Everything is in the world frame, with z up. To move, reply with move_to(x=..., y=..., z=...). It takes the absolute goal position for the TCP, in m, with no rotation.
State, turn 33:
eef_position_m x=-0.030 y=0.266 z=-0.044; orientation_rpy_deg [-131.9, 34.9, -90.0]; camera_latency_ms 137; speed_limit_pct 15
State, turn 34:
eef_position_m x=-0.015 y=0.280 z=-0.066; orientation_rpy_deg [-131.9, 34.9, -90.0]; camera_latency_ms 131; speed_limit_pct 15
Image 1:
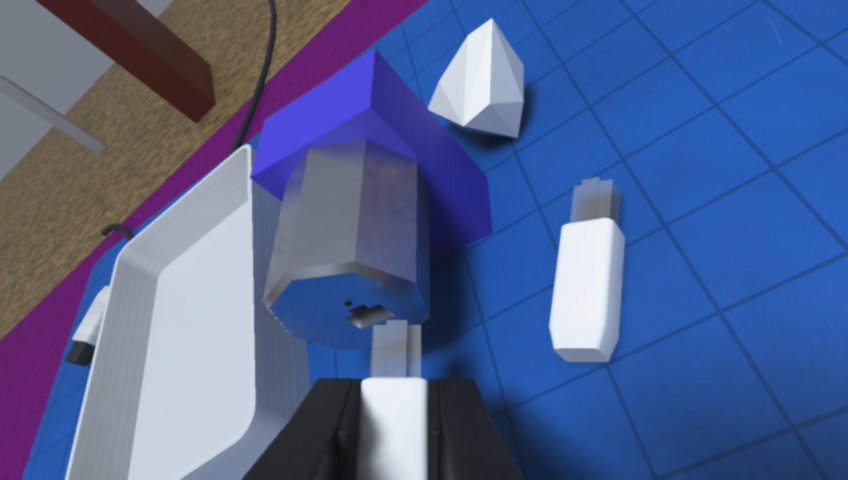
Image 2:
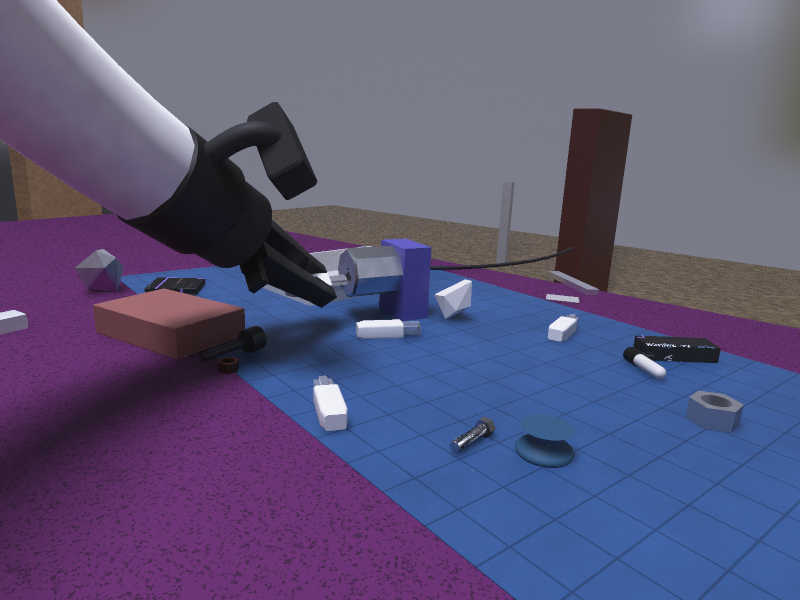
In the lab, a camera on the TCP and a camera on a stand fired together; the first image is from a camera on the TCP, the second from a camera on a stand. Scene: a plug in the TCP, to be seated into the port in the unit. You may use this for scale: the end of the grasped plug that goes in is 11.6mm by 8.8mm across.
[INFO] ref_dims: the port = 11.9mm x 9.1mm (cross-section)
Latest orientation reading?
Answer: [-131.9, 34.9, -90.0]

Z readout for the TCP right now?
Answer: -0.066

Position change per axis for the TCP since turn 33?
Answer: x=0.015 y=0.014 z=-0.022

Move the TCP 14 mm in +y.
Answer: move_to(x=-0.015, y=0.294, z=-0.066)
